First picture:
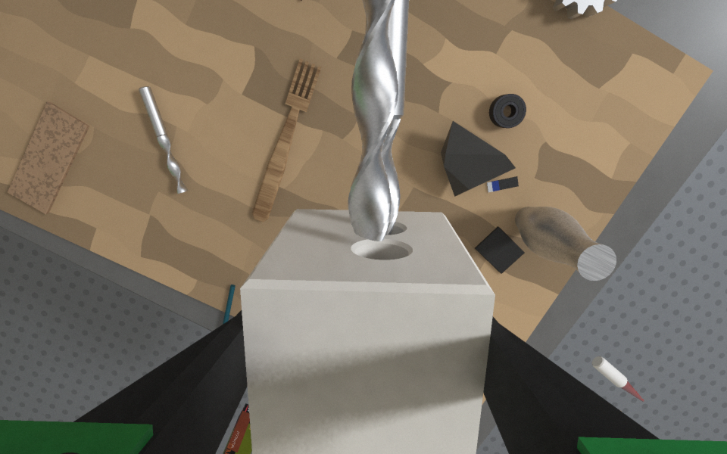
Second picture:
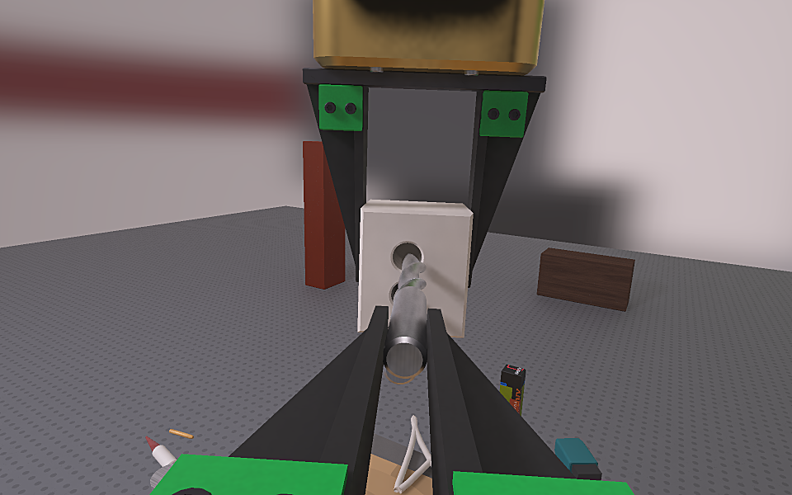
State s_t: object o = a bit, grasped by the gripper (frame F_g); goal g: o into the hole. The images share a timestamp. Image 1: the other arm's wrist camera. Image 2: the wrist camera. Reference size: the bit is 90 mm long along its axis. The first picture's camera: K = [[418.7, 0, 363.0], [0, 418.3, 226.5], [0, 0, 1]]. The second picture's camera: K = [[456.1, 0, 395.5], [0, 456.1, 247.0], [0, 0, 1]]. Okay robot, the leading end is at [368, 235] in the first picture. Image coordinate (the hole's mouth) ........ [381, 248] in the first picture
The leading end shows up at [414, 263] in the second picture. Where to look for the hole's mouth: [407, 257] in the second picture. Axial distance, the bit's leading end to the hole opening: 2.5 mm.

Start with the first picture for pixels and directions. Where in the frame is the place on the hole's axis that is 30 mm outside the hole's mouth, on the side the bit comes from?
[386, 107]
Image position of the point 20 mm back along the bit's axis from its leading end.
[372, 144]
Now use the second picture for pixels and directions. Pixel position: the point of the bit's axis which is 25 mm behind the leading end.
[412, 279]
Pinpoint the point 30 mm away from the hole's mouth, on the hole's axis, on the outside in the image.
[405, 275]
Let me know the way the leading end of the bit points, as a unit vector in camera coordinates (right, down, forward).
[0.06, -0.19, 0.98]
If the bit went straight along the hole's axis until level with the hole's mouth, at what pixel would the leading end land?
[414, 262]
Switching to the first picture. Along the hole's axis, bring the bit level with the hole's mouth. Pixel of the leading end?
[368, 245]
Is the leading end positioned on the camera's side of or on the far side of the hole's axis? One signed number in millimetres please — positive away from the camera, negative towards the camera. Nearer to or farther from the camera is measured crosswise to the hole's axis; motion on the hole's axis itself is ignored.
+1.7
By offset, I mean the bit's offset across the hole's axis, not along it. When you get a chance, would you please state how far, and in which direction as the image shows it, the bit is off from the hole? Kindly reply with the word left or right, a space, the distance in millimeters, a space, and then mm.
left 3.1 mm
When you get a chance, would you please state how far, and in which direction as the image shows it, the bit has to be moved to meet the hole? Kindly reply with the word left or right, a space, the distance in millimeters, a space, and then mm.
right 3.1 mm
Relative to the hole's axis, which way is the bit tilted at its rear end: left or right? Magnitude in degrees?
1° right
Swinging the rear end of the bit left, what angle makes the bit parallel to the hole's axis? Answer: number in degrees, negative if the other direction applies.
+1
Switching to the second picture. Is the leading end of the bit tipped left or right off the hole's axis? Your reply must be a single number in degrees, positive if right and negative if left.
+1
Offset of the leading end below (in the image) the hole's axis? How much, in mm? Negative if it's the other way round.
+1.9
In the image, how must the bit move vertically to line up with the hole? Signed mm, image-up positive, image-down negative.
+1.9 mm
